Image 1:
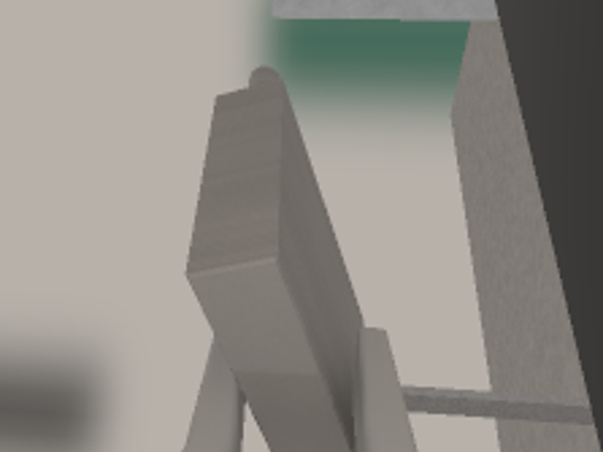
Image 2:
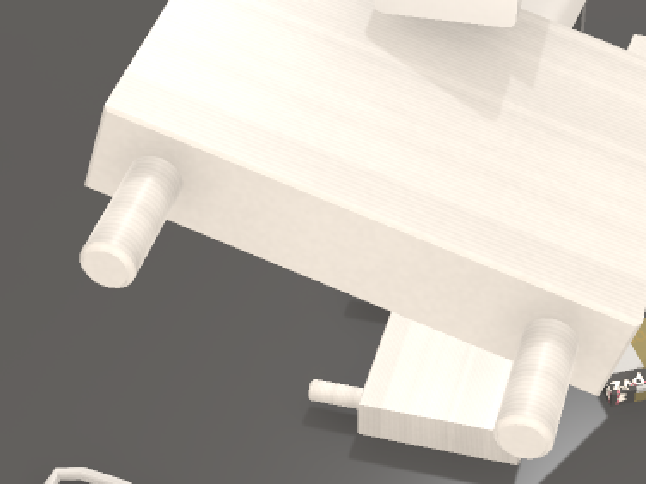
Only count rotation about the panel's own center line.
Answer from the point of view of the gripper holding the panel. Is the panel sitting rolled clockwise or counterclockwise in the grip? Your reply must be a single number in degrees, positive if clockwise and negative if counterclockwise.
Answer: -17
